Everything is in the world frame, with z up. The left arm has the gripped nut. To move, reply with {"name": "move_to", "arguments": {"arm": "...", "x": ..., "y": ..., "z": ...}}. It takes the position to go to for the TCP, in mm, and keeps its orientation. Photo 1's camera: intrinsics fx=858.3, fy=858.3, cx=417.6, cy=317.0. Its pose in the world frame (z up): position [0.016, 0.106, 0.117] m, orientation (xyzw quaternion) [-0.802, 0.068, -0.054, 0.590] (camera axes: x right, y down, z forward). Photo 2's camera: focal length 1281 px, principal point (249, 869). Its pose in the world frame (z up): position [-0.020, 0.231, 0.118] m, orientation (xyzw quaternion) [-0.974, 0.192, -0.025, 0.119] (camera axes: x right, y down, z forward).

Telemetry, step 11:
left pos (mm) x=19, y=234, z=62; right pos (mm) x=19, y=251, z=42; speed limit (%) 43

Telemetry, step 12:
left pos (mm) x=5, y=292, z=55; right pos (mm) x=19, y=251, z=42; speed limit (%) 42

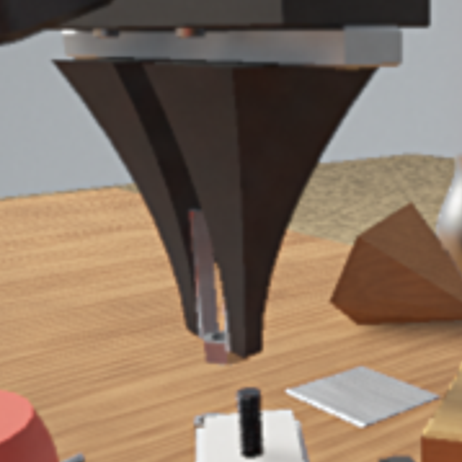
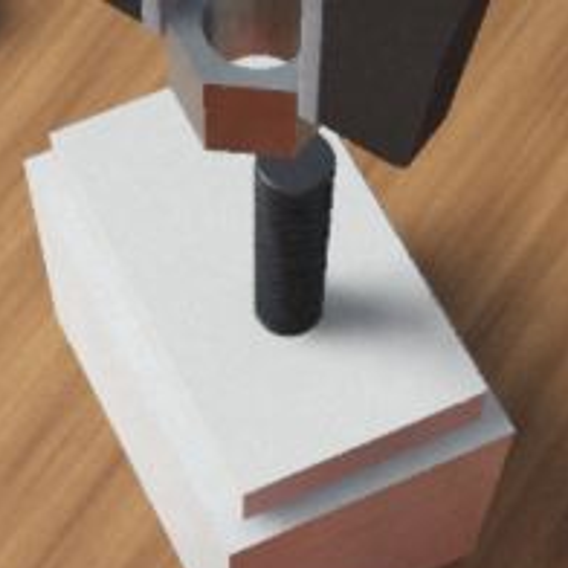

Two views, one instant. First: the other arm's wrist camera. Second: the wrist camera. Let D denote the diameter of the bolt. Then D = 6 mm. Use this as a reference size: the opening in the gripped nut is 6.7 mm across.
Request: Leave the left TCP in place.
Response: {"name": "move_to", "arguments": {"arm": "left", "x": 5, "y": 292, "z": 55}}

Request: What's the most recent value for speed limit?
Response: 42%
